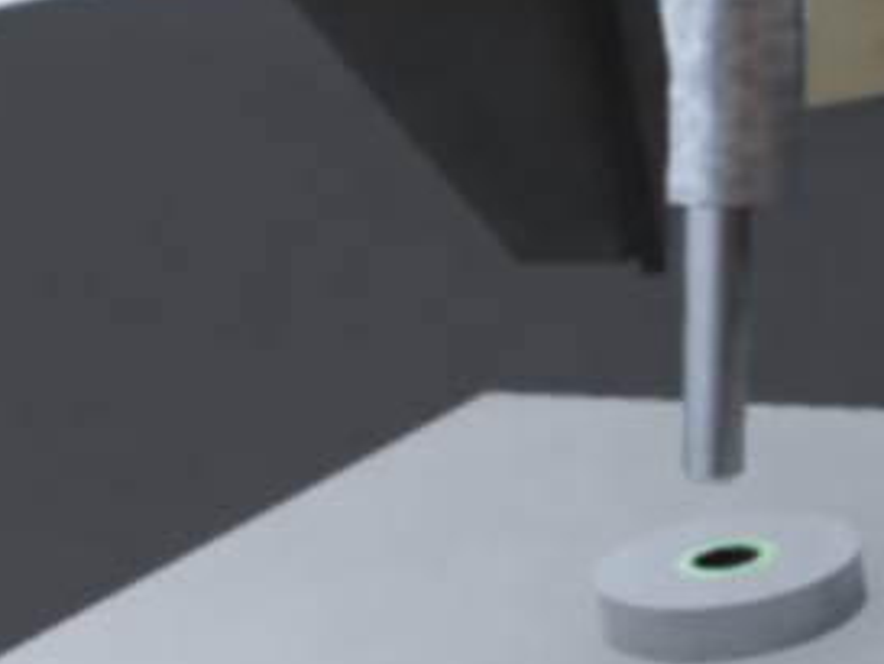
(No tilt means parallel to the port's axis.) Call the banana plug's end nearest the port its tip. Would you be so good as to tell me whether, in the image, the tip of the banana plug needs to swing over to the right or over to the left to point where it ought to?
It needs to swing 10° over to the right.
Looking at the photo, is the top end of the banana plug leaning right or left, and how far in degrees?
Right, 10°
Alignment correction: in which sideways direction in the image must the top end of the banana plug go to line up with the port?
Left
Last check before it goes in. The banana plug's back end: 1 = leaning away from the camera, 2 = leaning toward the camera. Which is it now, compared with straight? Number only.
1
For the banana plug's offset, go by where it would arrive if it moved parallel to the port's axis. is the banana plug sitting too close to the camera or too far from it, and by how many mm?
too close to the camera, 3.5 mm
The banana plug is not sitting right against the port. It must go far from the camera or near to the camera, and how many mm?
Far from the camera, by 3.5 mm.
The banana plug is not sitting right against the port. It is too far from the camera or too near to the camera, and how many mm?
Too near to the camera, by 3.5 mm.
